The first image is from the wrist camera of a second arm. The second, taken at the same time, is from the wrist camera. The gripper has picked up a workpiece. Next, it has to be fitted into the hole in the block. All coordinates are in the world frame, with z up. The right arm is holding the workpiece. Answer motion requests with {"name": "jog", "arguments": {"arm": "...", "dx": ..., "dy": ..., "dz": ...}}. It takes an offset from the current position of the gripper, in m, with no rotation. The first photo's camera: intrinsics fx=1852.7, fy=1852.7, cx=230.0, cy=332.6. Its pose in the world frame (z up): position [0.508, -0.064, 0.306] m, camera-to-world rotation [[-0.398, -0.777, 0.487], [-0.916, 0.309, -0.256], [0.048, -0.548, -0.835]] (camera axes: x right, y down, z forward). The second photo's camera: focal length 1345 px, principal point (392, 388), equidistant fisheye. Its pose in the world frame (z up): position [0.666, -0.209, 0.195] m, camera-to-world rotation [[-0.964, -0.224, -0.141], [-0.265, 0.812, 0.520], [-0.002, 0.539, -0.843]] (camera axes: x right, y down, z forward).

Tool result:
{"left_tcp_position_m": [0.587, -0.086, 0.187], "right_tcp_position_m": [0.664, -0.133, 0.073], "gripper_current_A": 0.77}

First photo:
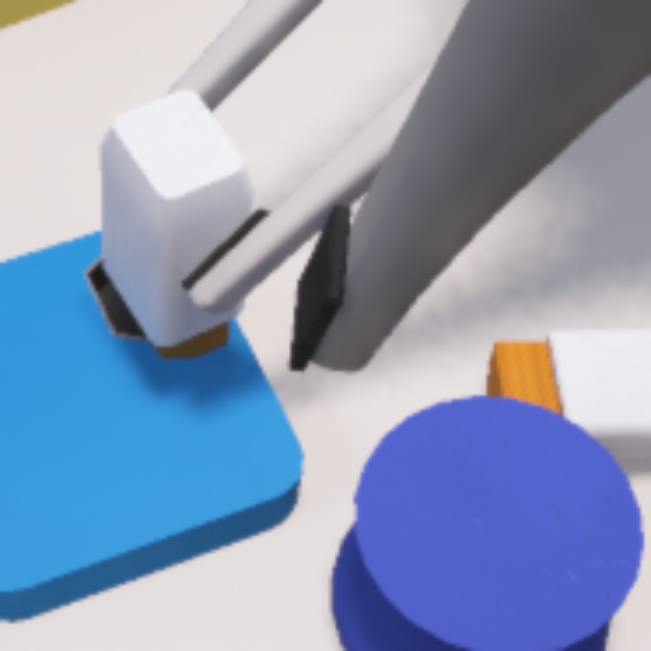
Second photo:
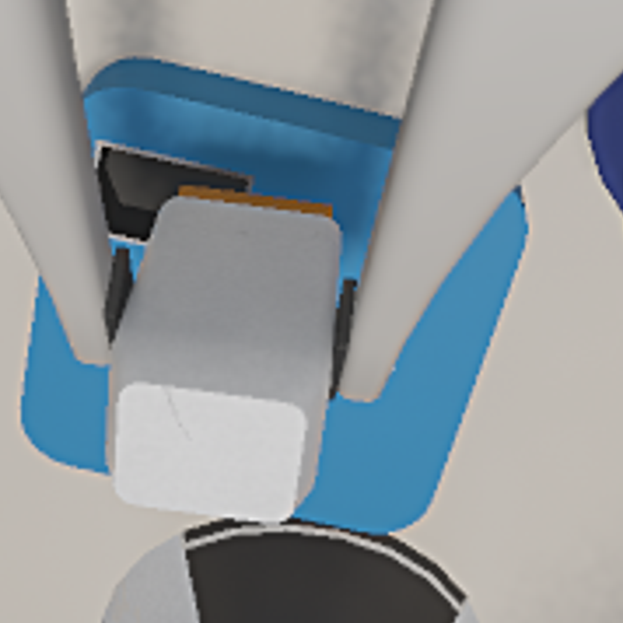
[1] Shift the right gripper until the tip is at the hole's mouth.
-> {"name": "jog", "arguments": {"arm": "right", "dx": 0.011, "dy": 0.002, "dz": -0.007}}
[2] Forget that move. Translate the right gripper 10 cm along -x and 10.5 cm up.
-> {"name": "jog", "arguments": {"arm": "right", "dx": -0.100, "dy": 0.000, "dz": 0.105}}
